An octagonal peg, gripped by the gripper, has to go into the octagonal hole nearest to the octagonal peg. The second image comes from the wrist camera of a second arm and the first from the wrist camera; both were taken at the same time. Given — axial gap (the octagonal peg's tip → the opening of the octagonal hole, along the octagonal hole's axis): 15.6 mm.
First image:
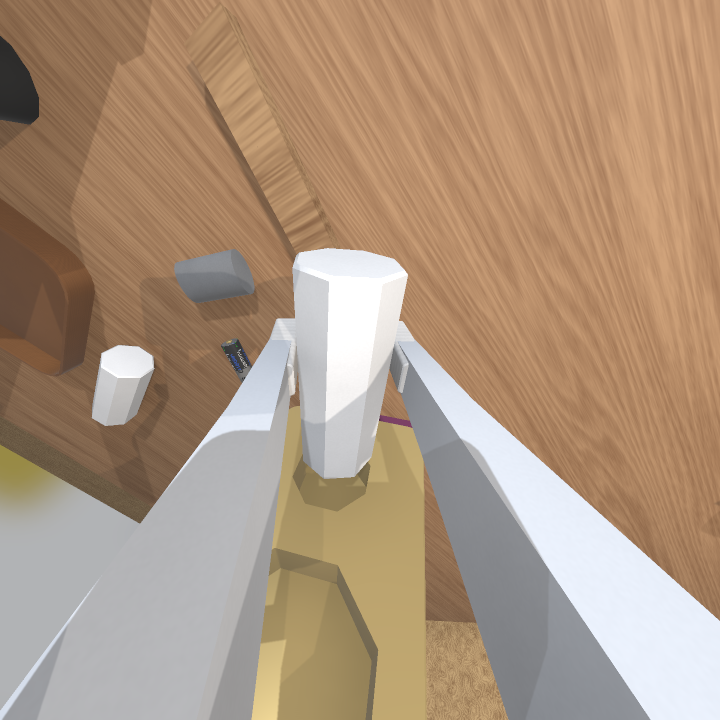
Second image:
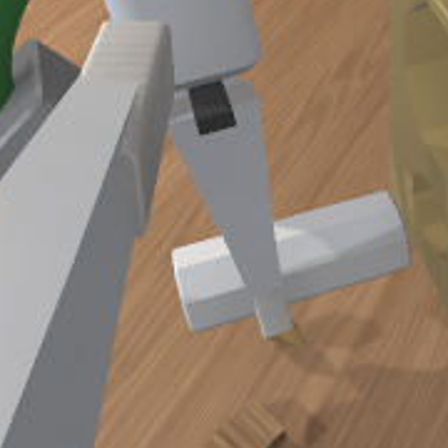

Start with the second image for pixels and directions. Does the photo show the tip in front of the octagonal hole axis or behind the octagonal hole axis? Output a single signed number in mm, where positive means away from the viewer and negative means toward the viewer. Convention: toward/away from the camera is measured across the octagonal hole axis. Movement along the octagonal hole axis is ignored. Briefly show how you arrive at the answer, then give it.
The second image: tip at (397, 229), octagonal hole at (429, 216)
The first image: tip at (337, 448), octagonal hole at (332, 471)
Let g be the gap along the axis, d the offset away from the second image's camera, and s the offset downward in the second image
s ≈ 1.3 mm
In the second image it looks 16.1 mm out along the axis: 0.96 g + 0.27 d = 16.1
In the first image it looks 2.3 mm across the axis (right is positive): 0.76 d - 0.65 s = 2.3
Solving: g = 15.6 mm, d = 4.1 mm
Answer: 4.1

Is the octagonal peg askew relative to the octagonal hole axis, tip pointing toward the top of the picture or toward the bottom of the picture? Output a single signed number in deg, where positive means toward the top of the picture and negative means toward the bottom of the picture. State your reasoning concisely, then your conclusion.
Tip at (397, 229)
50 mm back along its center line: (293, 259)
If it were straight, that would be at (294, 262)
The difference has a component of 2.8 px toward the top of the picture
At about 2.25 px/mm, that's 2.8 / 2.25 = 1.2 mm
Its back end leans asin(1.2 / 50) = 1° that way, so its tip points toward the bottom of the picture
Answer: -1

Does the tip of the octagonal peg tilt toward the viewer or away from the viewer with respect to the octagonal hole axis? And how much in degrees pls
1° toward
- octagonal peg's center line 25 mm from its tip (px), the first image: (339, 417)
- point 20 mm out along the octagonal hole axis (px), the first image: (333, 449)
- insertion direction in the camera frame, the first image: [-0.07, 0.82, 0.56]
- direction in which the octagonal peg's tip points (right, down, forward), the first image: [-0.09, 0.82, 0.57]
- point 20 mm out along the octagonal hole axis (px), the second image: (389, 228)
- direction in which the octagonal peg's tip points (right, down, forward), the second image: [0.95, -0.25, 0.21]
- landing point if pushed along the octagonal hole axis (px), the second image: (428, 219)
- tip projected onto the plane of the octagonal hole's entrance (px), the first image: (336, 465)

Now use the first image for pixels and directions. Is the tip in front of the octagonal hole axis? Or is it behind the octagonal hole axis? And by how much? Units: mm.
3.7 mm behind

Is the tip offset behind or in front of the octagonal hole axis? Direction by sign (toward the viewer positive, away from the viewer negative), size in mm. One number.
-3.7
